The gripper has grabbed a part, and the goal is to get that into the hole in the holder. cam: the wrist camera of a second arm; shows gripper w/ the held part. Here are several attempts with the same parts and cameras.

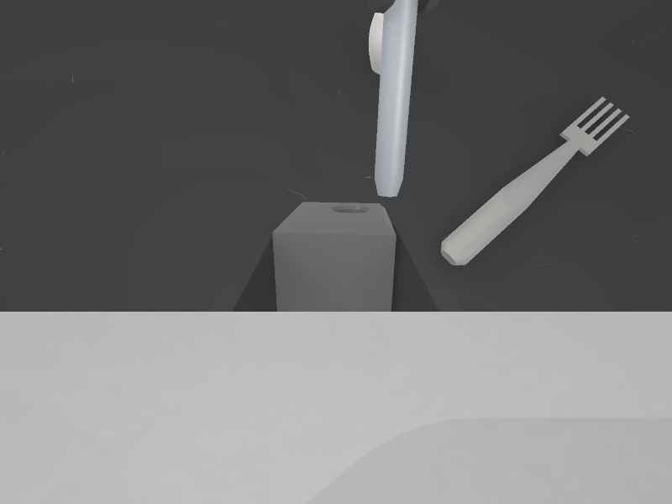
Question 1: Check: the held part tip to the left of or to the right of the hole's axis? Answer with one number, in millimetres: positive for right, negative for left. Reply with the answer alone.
12.2

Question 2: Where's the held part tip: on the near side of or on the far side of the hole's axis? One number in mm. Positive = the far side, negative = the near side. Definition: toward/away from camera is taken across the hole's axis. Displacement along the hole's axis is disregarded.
22.7

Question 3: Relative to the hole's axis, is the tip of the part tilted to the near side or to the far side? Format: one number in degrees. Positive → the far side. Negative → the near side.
1

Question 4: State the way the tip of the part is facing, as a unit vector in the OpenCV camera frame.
[-0.02, 0.94, 0.34]

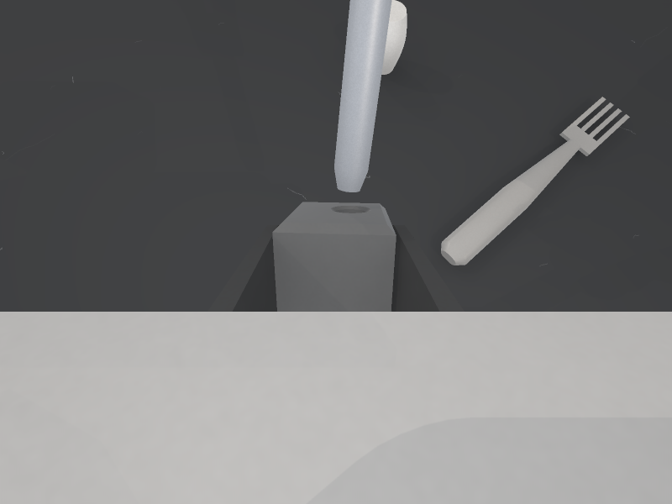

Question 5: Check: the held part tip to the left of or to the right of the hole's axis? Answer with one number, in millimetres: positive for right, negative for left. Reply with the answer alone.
-0.8

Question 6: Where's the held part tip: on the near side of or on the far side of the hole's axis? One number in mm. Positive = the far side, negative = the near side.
1.8

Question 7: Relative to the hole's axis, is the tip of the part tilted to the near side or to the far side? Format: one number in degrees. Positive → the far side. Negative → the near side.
7

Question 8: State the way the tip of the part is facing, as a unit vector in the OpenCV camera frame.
[-0.10, 0.90, 0.43]

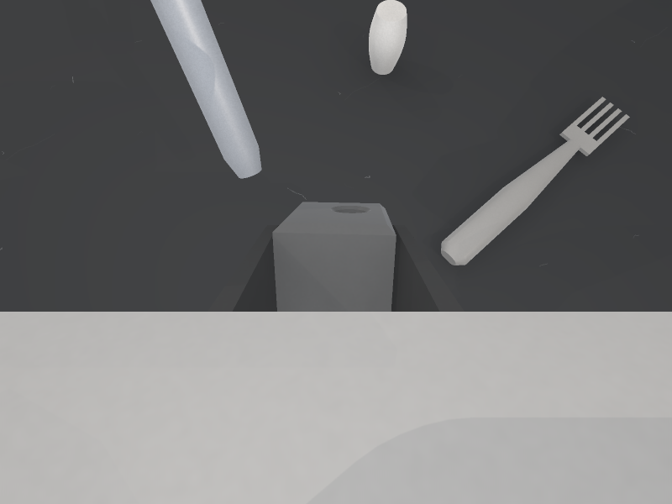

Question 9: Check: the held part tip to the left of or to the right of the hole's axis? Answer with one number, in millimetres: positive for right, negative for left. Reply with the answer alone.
-30.0

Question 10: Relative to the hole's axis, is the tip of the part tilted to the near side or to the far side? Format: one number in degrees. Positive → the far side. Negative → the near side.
14

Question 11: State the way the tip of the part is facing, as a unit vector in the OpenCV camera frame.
[0.26, 0.81, 0.53]

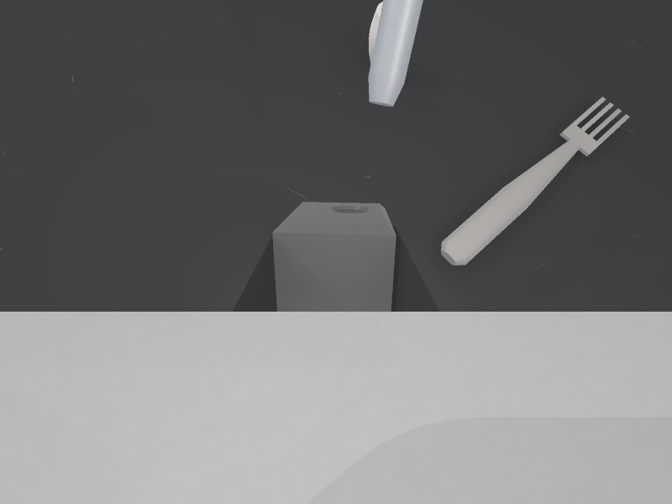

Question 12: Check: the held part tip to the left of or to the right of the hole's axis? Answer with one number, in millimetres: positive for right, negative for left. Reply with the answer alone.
8.1

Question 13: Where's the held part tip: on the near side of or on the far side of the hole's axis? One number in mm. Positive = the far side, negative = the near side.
3.1

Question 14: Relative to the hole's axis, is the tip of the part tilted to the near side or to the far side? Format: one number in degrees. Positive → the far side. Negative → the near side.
1

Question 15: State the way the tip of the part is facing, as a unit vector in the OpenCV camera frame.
[-0.18, 0.93, 0.33]

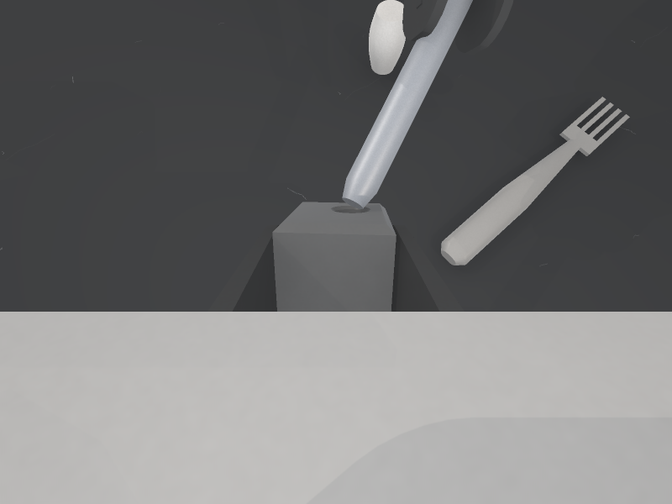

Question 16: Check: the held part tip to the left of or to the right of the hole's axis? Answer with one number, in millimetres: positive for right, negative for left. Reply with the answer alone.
0.5

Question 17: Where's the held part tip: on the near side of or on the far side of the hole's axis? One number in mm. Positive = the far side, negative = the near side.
-2.1

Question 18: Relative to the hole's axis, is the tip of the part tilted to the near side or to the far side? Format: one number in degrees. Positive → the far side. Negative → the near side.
-24

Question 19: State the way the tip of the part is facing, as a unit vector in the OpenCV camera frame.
[-0.45, 0.89, -0.07]

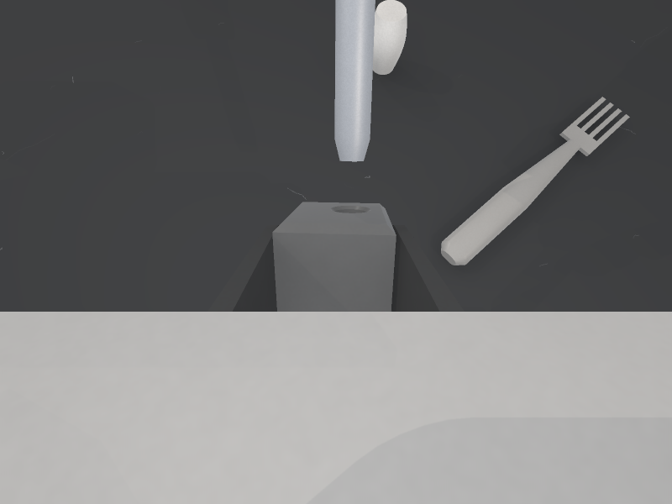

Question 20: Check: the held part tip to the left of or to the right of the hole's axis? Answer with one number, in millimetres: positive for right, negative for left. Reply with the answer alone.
0.0

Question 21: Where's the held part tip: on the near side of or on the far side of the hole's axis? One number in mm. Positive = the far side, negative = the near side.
0.0

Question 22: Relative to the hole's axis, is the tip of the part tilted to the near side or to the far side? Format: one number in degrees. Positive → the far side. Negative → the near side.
0

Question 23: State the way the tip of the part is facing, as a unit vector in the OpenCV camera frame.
[-0.01, 0.95, 0.31]

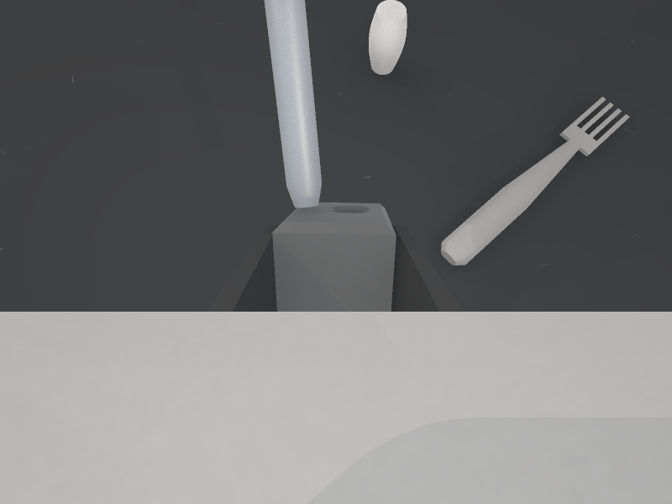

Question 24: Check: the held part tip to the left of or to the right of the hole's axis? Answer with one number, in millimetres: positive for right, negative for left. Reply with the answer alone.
-13.4

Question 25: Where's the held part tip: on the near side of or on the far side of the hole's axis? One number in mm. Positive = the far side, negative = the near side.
-4.1

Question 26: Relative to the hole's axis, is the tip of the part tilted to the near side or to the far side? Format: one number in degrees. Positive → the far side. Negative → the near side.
-3

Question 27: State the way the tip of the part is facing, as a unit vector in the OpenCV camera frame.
[0.08, 0.96, 0.26]

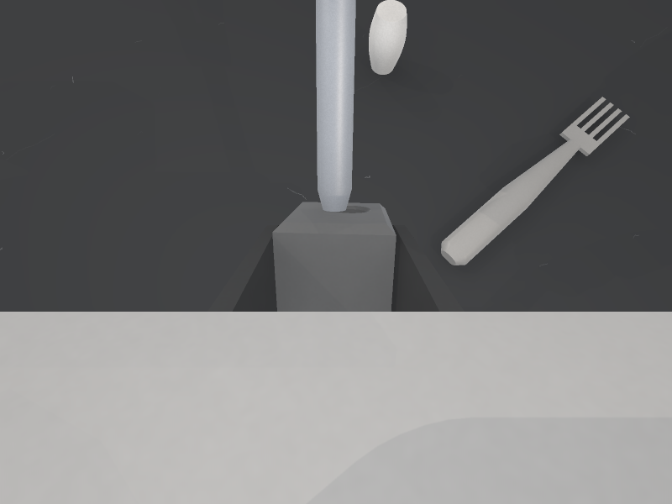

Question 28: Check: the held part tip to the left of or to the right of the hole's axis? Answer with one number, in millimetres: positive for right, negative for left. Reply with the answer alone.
-5.0

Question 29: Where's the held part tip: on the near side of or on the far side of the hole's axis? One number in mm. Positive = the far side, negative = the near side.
-1.7

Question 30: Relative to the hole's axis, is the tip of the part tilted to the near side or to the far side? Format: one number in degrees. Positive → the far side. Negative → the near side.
0

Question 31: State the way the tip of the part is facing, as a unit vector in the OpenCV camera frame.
[-0.01, 0.95, 0.31]
